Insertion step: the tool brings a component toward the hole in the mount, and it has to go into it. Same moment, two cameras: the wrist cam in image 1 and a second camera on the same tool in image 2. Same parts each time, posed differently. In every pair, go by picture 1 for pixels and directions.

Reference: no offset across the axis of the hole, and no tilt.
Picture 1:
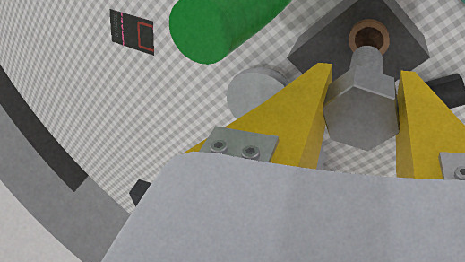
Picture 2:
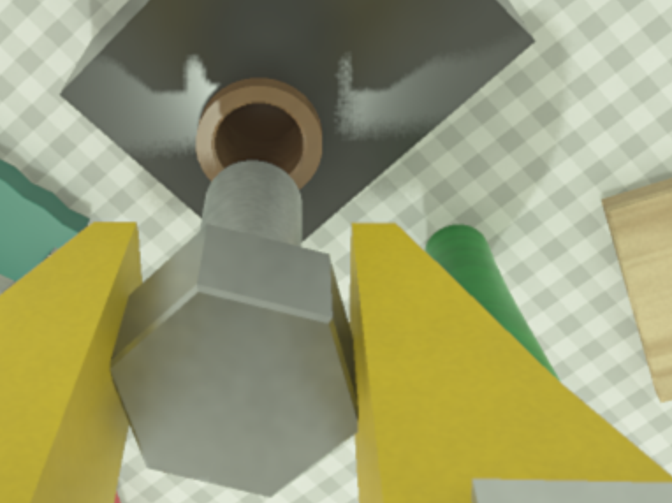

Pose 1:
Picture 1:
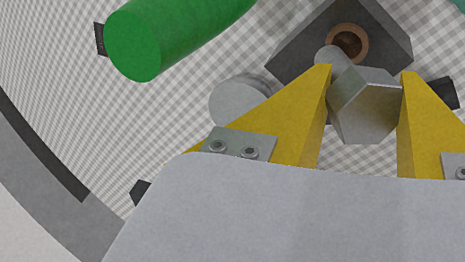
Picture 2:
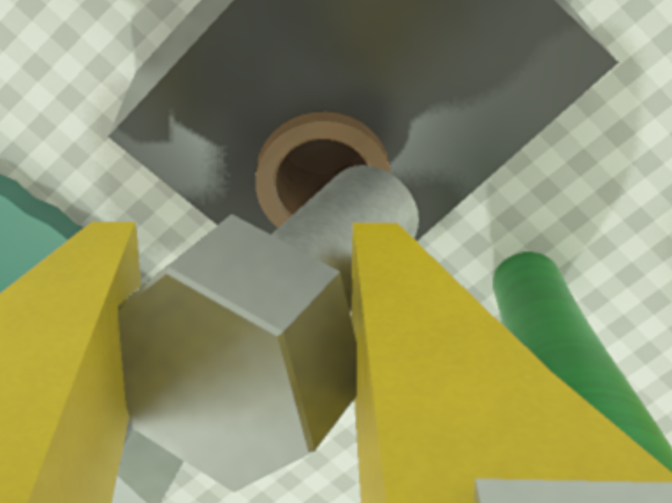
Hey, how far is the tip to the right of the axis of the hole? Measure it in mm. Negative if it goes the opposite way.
-6.2

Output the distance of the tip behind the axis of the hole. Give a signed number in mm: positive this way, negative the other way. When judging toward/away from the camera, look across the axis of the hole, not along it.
2.9
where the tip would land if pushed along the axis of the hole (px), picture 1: (332, 47)
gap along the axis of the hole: 12.5 mm
